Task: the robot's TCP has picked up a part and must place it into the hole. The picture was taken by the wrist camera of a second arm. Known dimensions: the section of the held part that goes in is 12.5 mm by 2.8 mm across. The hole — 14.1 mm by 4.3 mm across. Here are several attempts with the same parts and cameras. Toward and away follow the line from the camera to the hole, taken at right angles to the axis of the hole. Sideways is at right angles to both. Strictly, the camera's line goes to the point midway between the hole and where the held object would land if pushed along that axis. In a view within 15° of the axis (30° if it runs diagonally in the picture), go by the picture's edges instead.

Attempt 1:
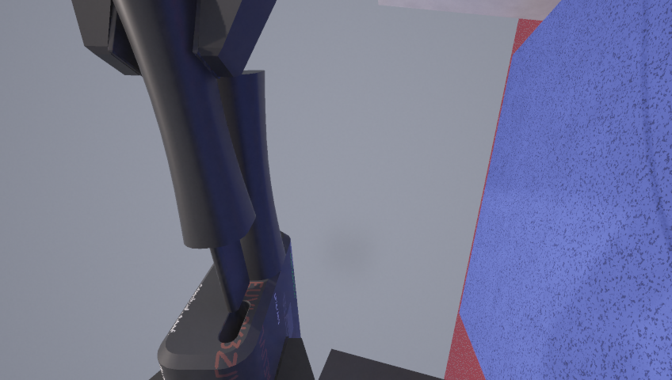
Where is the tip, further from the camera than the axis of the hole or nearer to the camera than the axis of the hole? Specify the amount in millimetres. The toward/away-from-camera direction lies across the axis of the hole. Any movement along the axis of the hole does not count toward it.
5.4 mm further
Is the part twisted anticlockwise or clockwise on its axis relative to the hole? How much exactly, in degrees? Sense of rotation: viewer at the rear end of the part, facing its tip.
0°
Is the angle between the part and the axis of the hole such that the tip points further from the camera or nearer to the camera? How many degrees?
0°
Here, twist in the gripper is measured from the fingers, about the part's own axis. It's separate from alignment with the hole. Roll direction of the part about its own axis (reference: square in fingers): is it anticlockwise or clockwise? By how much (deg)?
0°
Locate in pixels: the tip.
(239, 295)
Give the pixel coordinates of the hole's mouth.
(234, 319)

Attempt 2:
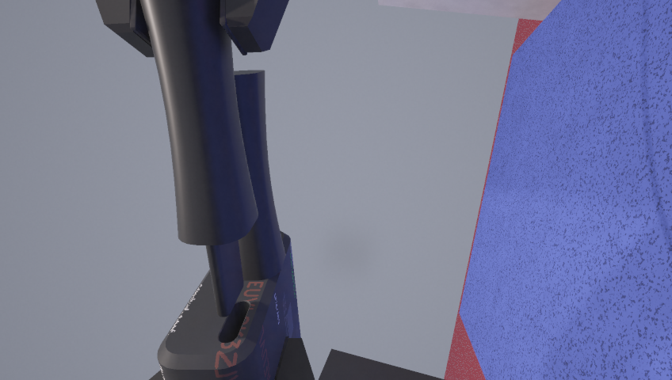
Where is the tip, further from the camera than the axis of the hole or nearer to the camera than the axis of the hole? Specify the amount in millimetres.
0.2 mm nearer
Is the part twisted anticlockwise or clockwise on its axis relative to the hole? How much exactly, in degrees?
1° clockwise
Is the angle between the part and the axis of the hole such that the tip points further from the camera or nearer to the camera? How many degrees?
1° further
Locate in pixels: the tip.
(231, 299)
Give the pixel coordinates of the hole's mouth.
(234, 319)

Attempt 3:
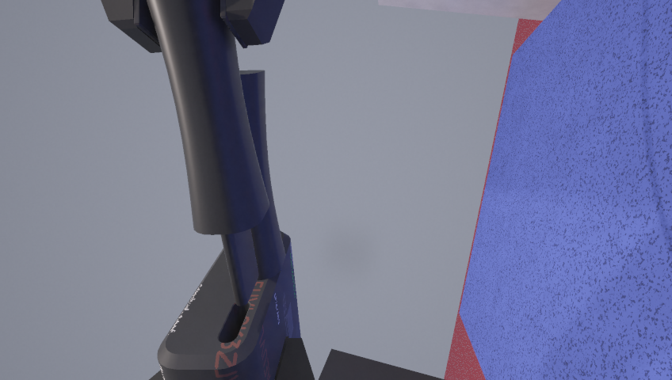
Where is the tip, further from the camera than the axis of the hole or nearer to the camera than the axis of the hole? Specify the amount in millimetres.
0.8 mm further
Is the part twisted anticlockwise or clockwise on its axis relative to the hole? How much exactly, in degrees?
0°
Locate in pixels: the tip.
(248, 289)
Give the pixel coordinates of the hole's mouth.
(234, 319)

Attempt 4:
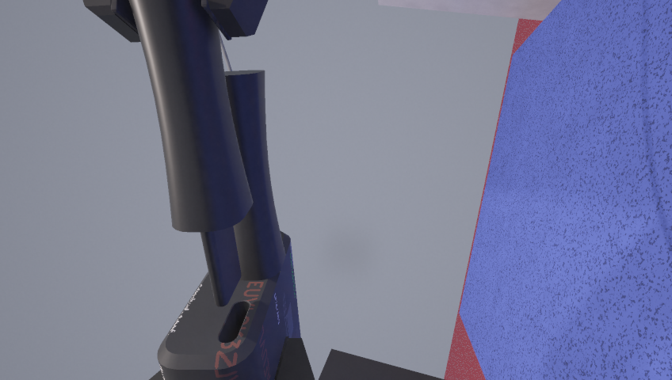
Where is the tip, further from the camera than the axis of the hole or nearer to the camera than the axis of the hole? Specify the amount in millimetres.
0.0 mm
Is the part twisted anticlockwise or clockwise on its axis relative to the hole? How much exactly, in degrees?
0°
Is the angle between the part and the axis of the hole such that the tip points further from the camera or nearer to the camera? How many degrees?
0°
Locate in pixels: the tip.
(229, 289)
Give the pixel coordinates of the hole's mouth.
(234, 319)
